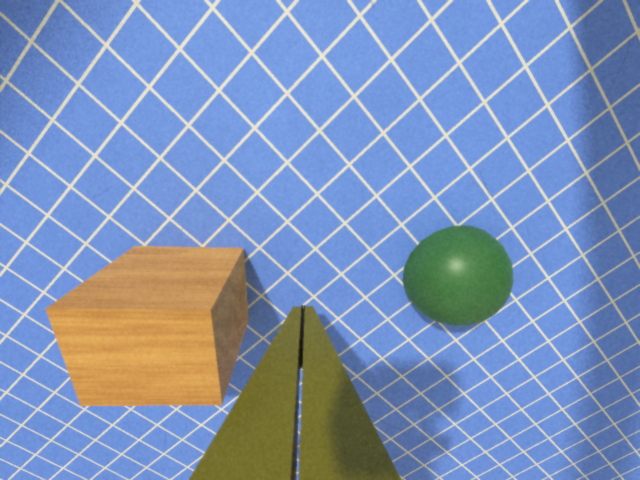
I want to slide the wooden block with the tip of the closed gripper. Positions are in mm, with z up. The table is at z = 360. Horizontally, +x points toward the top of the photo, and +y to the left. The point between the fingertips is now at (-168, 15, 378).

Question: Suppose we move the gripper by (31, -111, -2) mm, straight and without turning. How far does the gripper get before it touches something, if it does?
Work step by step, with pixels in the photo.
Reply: Path of the gripper's tip: (303, 313) to (502, 260)
Height above the table: 18 mm to 16 mm
After 65 mm, a finger hits the dome at (422, 282).
Answer: About 65 mm
